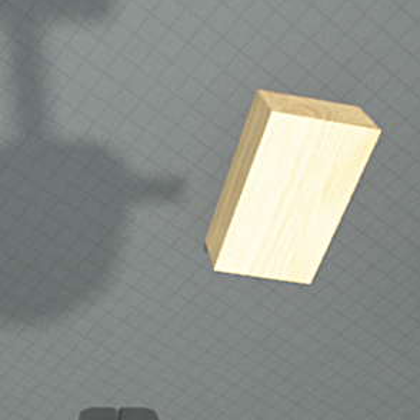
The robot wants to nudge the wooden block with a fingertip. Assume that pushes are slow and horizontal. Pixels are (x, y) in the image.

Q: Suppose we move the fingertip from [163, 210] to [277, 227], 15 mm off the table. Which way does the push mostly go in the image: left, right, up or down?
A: right

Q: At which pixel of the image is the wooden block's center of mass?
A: [284, 190]

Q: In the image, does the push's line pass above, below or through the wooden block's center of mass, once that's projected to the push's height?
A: Below it

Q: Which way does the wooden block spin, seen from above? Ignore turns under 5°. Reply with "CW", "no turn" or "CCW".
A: CCW
